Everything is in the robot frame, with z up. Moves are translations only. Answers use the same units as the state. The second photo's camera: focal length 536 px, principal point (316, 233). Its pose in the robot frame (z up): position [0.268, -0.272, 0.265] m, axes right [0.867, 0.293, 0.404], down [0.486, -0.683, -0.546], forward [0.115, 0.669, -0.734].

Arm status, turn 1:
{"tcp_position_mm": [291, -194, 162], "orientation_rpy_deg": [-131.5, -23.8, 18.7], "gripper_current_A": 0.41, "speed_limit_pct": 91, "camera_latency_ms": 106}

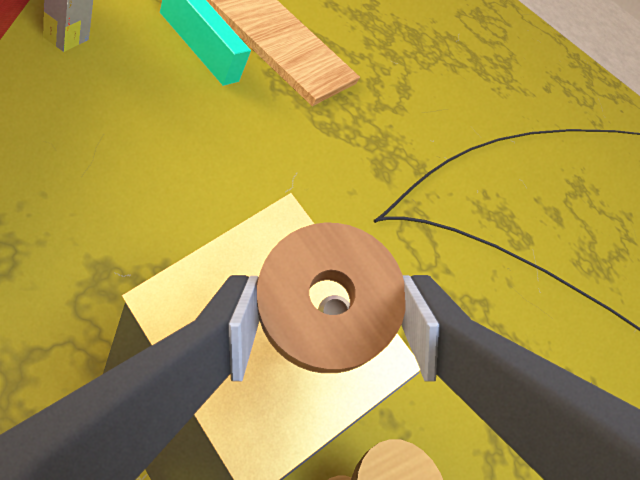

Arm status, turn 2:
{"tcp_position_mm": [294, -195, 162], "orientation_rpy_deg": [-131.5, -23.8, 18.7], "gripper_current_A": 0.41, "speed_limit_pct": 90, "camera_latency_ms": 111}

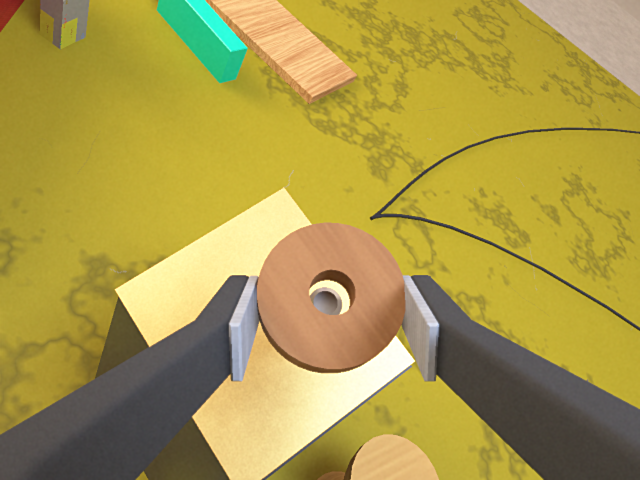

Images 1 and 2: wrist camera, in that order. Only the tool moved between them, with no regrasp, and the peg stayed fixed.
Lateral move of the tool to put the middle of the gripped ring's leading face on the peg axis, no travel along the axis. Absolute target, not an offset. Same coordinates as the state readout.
[294, -194, 162]

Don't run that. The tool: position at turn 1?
[291, -194, 162]

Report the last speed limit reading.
90%
